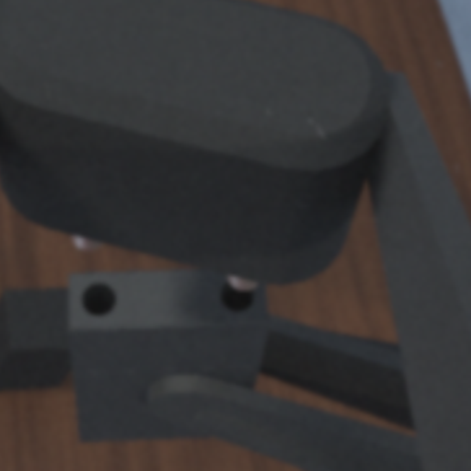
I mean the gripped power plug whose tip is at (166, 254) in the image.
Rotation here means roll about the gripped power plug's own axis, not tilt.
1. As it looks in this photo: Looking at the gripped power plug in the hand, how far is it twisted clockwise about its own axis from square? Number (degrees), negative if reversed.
12.2
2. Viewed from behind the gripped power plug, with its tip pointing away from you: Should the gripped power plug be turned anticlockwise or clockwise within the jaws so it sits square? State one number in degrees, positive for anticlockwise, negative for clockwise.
12.2
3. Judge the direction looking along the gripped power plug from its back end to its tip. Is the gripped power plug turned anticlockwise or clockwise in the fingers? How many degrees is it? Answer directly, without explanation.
clockwise, 12.2 deg
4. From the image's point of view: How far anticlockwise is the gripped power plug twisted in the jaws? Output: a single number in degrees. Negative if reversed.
-12.2
